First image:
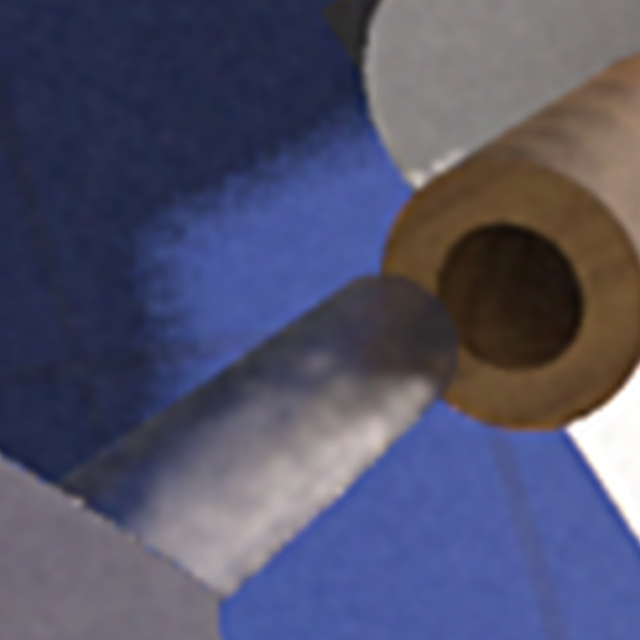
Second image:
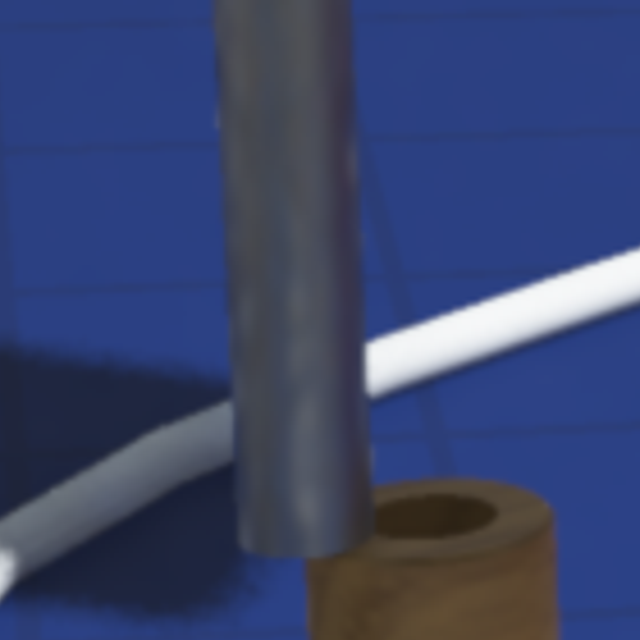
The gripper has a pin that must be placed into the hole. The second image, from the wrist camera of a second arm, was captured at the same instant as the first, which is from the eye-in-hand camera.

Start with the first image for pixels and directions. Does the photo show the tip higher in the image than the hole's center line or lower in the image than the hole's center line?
lower
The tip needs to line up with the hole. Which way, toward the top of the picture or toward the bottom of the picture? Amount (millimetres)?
3.5 mm up
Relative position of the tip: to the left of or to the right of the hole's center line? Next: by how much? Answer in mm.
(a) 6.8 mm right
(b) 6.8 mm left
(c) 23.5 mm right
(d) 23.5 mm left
b
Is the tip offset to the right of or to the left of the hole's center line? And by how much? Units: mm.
6.8 mm left
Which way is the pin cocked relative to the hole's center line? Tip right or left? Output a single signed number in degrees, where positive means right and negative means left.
0
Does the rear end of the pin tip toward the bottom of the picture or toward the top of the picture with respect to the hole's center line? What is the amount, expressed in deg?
0°
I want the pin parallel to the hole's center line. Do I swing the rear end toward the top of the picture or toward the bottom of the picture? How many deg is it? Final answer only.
0°
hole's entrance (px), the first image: [509, 296]
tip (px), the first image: [389, 343]
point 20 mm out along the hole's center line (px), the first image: [387, 404]
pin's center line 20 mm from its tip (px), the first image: [249, 455]
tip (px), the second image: [306, 535]
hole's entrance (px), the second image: [429, 516]
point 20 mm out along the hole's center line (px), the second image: [416, 200]
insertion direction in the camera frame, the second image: [0.00, 0.98, 0.20]
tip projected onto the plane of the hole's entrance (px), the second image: [306, 537]
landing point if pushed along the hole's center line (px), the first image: [390, 342]
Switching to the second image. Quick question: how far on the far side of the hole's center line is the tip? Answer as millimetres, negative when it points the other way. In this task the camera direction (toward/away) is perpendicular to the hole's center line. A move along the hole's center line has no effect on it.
-2.2
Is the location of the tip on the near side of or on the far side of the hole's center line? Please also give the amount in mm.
2.2 mm to the near side
